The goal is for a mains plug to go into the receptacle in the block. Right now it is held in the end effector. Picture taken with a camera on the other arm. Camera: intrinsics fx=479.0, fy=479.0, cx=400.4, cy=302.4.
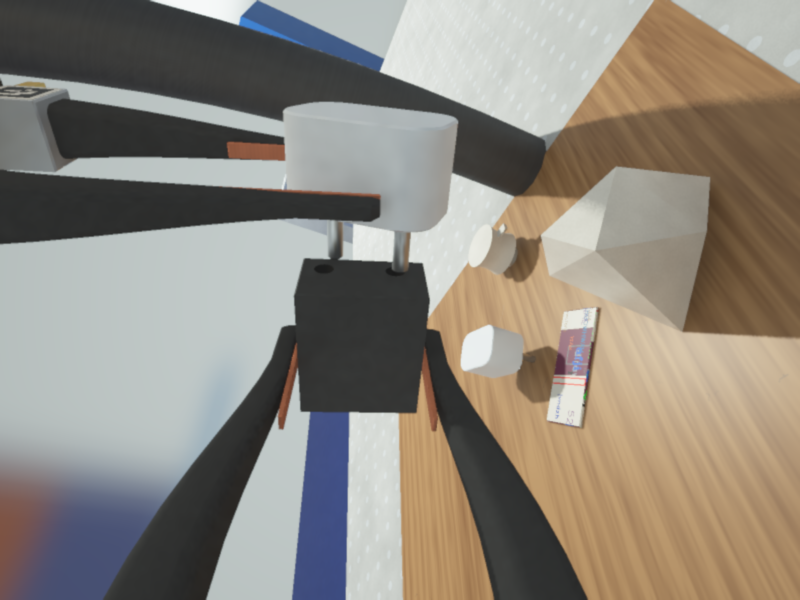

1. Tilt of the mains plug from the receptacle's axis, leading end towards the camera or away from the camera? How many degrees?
Towards, 3°
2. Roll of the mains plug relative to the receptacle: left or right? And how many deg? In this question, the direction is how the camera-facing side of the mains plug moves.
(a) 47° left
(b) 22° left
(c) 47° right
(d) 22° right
b
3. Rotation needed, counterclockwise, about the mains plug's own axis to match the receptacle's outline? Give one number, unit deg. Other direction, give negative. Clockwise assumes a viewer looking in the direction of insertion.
22
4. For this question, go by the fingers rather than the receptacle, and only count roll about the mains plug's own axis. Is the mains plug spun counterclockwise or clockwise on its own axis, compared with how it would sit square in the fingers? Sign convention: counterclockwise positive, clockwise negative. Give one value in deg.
-22
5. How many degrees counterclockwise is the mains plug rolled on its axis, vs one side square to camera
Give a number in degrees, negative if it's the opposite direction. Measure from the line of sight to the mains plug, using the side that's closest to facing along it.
-22
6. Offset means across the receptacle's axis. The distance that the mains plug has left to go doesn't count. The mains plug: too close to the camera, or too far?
Too far
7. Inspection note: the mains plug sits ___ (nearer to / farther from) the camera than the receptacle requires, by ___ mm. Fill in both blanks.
Farther from, 3 mm
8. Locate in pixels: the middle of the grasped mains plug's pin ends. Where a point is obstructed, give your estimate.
(367, 263)
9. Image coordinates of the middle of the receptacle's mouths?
(359, 270)
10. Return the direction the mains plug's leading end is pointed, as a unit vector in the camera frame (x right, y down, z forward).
[-0.07, 0.87, 0.48]
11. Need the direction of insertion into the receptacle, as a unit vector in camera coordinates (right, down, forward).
[-0.07, 0.84, 0.53]
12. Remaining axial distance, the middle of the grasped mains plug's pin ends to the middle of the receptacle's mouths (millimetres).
1 mm
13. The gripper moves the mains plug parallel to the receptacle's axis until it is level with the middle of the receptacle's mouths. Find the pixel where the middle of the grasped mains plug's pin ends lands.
(366, 265)
